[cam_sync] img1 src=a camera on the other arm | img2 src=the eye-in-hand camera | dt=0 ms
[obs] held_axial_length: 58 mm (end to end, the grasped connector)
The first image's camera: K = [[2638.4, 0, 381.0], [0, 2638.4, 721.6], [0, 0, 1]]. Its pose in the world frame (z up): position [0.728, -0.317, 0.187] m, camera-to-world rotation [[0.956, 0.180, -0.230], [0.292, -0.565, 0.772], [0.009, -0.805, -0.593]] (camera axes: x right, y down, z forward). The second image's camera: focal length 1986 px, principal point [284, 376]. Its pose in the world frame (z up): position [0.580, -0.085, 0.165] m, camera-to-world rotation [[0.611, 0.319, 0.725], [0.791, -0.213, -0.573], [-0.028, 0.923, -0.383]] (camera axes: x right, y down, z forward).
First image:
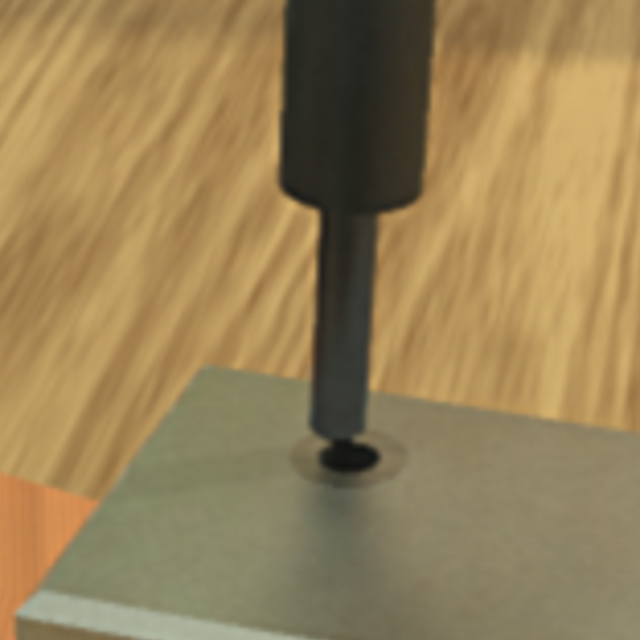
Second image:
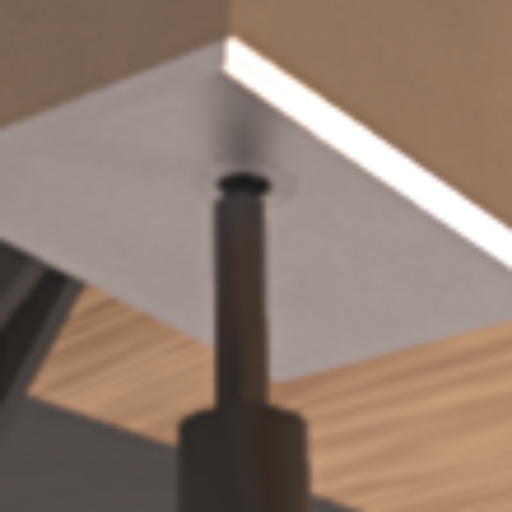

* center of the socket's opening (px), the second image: [244, 185]
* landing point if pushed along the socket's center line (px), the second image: [239, 179]
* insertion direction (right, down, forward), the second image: [0.03, -0.92, 0.38]

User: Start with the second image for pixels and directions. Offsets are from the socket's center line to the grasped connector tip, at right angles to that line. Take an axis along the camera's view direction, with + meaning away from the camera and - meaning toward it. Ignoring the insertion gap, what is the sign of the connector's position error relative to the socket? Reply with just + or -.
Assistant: -
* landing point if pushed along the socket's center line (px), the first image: [337, 453]
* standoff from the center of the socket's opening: 0.002 m

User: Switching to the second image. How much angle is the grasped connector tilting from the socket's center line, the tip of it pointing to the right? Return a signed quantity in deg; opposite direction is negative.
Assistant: -3

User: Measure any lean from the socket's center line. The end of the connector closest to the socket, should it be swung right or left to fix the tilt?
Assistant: It should be swung right.

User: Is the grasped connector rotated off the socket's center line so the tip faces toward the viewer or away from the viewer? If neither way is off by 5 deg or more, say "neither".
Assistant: neither

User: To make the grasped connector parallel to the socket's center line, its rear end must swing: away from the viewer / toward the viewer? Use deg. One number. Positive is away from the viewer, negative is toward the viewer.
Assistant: -1
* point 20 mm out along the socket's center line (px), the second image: [234, 436]
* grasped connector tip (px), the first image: [337, 432]
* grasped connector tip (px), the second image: [238, 198]
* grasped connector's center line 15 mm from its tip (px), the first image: [348, 228]
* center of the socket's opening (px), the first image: [348, 457]
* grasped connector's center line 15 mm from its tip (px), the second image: [242, 387]

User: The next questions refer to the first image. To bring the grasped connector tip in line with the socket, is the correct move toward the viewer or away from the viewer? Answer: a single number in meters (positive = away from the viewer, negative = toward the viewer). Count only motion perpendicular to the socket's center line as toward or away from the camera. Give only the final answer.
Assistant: -0.001
